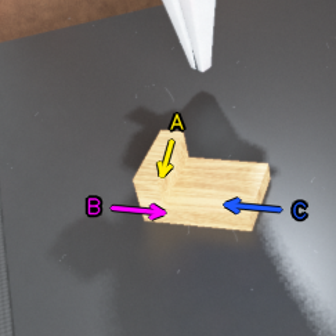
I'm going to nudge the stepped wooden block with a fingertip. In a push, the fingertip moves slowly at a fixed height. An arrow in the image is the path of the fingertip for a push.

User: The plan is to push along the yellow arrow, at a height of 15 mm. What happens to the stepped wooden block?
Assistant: It slides, and turns counterclockwise by about 30° (seen from above).
